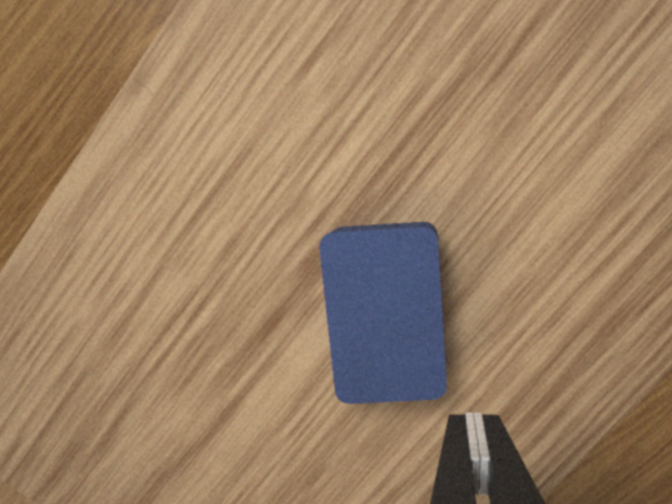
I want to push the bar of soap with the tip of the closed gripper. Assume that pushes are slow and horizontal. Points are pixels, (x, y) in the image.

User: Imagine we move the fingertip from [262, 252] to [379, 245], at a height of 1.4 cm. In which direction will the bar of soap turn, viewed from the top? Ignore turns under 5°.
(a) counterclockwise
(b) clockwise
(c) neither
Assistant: b
